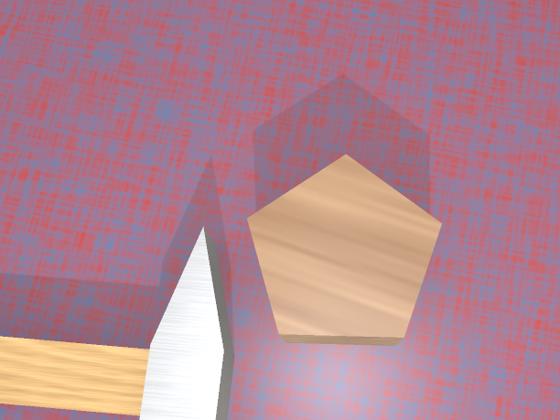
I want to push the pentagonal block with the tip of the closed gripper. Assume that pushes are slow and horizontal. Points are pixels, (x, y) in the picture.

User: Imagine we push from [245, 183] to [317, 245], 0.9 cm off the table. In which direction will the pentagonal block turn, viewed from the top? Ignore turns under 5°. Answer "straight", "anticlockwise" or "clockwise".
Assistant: straight
